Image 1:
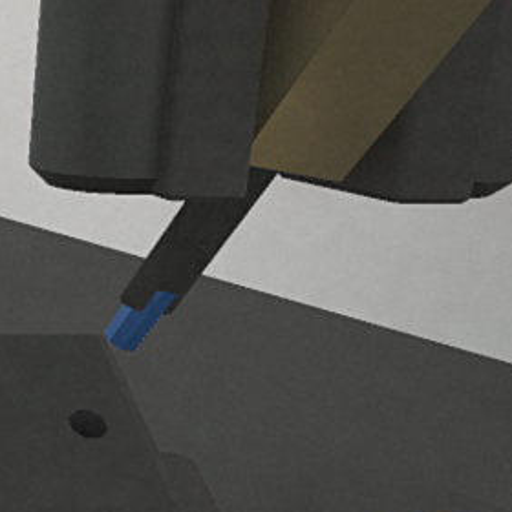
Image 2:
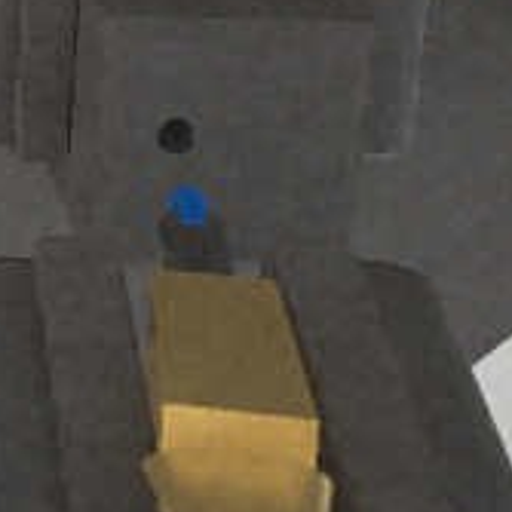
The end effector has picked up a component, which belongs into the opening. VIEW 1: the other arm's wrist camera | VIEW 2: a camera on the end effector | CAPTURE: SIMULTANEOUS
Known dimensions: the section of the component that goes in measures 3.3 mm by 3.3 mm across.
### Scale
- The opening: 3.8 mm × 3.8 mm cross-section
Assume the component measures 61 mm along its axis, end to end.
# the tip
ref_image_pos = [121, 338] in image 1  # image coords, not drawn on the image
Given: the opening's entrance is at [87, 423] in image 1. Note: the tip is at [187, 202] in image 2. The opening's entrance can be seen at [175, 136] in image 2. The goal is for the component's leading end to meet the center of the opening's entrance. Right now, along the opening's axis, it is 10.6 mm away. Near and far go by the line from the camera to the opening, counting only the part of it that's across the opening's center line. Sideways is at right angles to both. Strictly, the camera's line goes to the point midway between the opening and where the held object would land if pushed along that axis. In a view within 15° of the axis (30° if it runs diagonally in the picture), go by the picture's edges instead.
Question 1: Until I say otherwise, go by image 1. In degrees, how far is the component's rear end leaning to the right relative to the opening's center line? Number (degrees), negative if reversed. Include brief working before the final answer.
Tip at [121, 338]
30 mm back along its center line: [305, 83]
If it were straight, that would be at [215, 65]
The difference has a component of 92.8 px to the right
At about 14.56 px/mm, that's 92.8 / 14.56 = 6.4 mm
Its rear end leans asin(6.4 / 30) = 12° that way, so its tip points to the left
=> 12
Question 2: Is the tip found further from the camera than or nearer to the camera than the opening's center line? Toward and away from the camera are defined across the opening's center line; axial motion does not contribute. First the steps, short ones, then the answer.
Image 1: tip at [121, 338], opening at [87, 423]
Image 2: tip at [187, 202], opening at [175, 136]
Let g be the gap along the axis, d the offset away from image 1's camera, and s the offset to the right in image 1
s ≈ 0.4 mm
In image 1 it looks 9.2 mm out along the axis: 0.69 g + 0.73 d = 9.2
In image 2 it looks -2.5 mm across the axis (right is positive): -0.92 d - 0.39 s = -2.5
Solving: g = 10.6 mm, d = 2.5 mm
=> Further
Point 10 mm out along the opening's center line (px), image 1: [110, 357]
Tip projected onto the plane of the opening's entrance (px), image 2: [158, 155]
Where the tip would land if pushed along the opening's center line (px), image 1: [97, 408]
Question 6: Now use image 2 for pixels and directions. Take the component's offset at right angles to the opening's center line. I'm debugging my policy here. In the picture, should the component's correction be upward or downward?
Upward
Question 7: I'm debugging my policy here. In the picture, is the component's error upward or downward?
Downward
